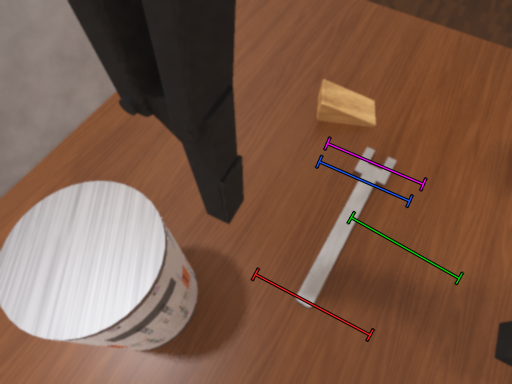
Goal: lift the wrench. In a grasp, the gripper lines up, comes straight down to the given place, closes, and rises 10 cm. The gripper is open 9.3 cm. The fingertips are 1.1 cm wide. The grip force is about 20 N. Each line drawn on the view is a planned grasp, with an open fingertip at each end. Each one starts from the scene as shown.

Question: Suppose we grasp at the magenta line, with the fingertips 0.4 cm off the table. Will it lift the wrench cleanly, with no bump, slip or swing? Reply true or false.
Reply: true

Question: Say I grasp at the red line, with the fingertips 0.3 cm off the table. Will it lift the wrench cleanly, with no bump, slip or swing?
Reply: Yes

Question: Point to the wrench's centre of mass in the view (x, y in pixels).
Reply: (349, 214)
